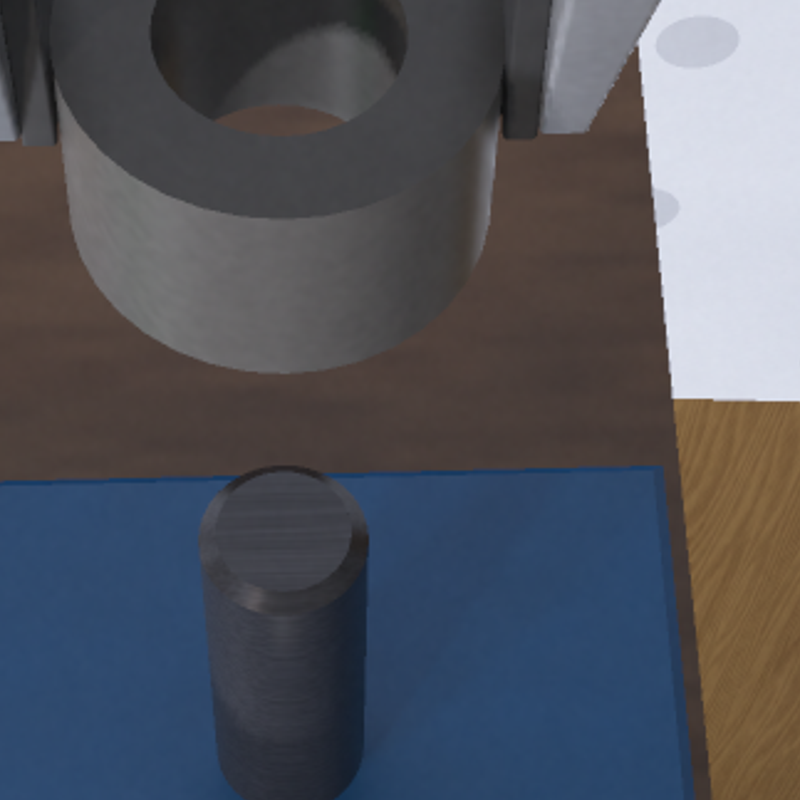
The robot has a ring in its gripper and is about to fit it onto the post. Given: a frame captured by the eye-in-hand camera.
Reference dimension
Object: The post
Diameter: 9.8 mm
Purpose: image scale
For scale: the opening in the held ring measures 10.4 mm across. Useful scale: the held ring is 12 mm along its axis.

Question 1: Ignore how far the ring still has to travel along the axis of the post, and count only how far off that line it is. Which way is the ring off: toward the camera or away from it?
Toward the camera, 5.2 mm.
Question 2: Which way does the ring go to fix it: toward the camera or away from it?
Away from the camera, 5.2 mm.
